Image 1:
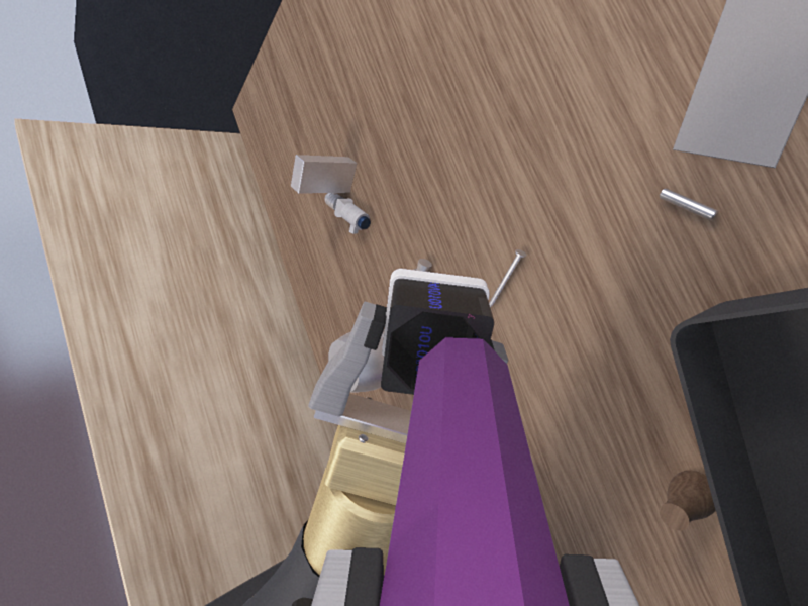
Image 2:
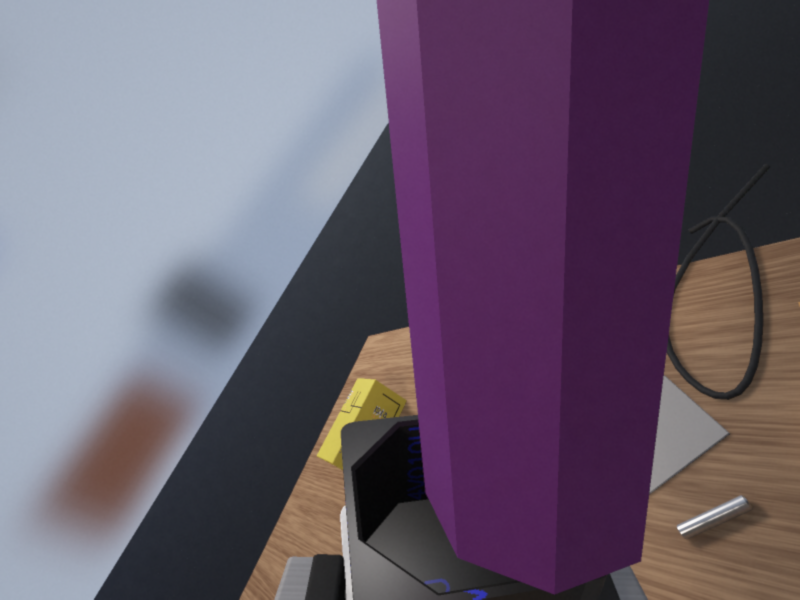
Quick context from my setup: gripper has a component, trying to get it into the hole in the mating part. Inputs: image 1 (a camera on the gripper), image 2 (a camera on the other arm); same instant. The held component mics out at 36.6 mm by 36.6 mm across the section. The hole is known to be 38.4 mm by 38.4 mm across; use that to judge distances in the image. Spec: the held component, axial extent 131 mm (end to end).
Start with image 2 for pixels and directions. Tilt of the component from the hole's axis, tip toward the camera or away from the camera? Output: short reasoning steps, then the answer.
If it were straight, the component would be seen about 41° from end-on
It's seen about 46° from end-on
Its back end leans 46 - 41 = 5° away from the camera, so its tip points toward the camera
So: Toward

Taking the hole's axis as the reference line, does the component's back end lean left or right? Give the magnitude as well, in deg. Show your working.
Tip at (532, 498)
50 mm back along its center line: (533, 236)
If it were straight, that would be at (584, 247)
The difference has a component of 49.5 px left
At about 7.41 px/mm, that's 49.5 / 7.41 = 6.7 mm
Its back end leans asin(6.7 / 50) = 8° that way, so its tip points right
So: 8° left

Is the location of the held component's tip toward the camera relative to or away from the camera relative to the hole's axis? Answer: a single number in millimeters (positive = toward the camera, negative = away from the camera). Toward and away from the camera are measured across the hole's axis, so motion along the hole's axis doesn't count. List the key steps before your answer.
Image 2: tip at (532, 498), hole at (454, 486)
Image 1: tip at (462, 377), hole at (435, 355)
Let g be the gap along the axis, d the offset away from image 2's camera, and s the offset to the right in image 2
s ≈ 14.6 mm
In image 2 it looks 0.1 mm out along the axis: 0.65 g + 0.75 d - 0.08 s = 0.1
In image 1 it looks 9.7 mm out along the axis: 0.53 g - 0.68 d + 0.51 s = 9.7
Solving: g = 3.0 mm, d = -0.9 mm
So: 0.9

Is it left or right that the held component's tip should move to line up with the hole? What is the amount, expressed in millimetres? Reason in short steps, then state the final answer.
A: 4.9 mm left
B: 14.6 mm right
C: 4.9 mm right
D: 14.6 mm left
Tip at (532, 498), hole at (454, 486)
Gap along the axis ≈ 3.1 mm
Pushed straight in, it lands at (530, 509)
Its miss has a component of 78.1 px right
Scale that way ≈ 5.35 px/mm
Offset = 78.1 / 5.35 = 14.6 mm
So: D
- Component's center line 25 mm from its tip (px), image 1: (463, 406)
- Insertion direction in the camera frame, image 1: [0.04, -0.44, 0.90]
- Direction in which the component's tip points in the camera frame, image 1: [0.11, -0.30, 0.95]
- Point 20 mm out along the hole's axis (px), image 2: (461, 409)
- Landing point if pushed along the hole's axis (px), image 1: (461, 373)

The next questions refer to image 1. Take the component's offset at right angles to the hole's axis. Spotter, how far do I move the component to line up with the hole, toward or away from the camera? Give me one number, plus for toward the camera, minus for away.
+10.0 mm
